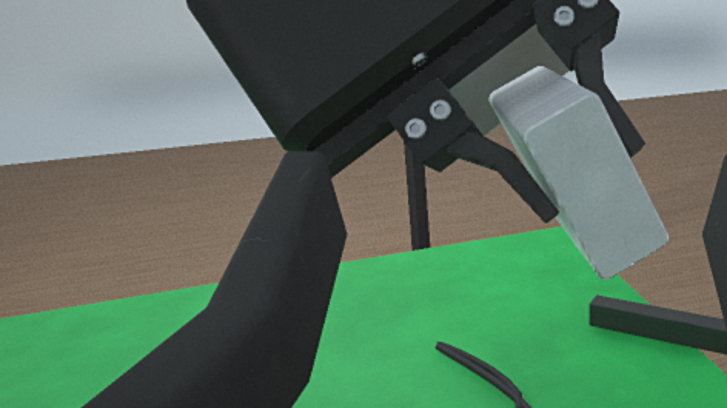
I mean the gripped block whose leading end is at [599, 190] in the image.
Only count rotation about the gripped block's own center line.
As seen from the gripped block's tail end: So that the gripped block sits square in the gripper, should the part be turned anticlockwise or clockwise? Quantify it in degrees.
clockwise, 7.9°
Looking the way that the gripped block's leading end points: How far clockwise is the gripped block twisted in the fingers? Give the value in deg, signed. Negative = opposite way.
-7.9
